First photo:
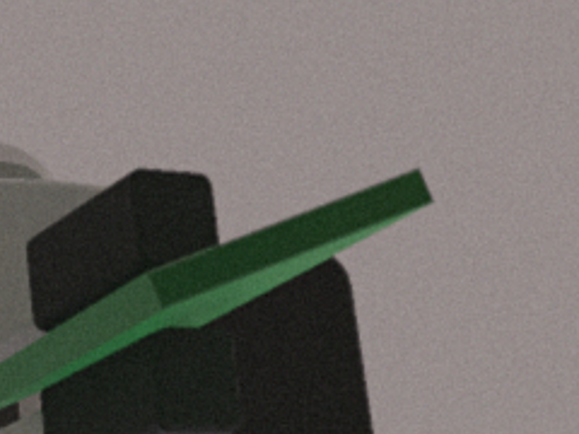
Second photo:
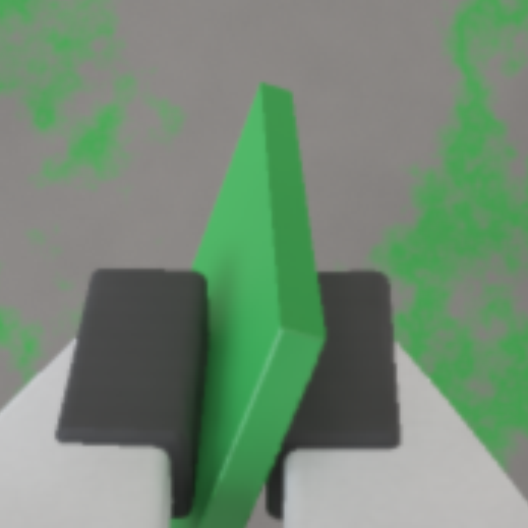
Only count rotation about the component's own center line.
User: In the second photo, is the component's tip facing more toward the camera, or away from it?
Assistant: away

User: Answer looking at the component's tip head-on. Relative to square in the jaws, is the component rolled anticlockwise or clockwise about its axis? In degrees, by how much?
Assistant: 20° anticlockwise

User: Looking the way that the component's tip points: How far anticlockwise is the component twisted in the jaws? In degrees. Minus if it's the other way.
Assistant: -20
